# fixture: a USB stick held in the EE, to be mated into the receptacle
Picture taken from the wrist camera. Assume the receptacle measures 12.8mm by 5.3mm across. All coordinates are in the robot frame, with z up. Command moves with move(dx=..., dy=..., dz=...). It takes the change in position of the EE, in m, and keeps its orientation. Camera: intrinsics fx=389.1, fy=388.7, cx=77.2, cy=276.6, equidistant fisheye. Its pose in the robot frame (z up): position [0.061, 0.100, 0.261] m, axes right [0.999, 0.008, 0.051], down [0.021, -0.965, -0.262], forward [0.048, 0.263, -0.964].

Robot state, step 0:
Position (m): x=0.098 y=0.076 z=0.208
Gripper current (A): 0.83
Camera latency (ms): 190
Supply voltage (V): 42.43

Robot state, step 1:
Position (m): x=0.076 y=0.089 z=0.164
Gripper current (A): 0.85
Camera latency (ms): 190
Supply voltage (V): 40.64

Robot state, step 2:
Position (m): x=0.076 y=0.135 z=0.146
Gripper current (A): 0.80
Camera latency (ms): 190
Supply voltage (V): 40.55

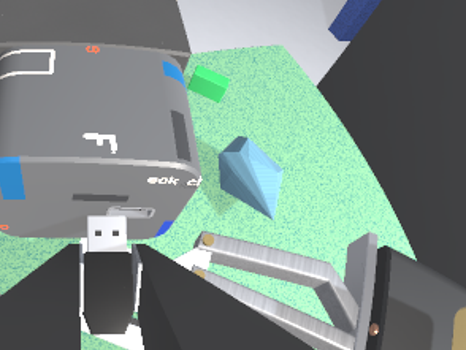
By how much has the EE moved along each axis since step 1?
x=0.000 y=0.046 z=-0.018
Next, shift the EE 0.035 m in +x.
move(dx=0.035, dy=0.000, dz=0.000)
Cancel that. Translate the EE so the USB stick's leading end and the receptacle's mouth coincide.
move(dx=0.007, dy=0.000, dz=0.004)
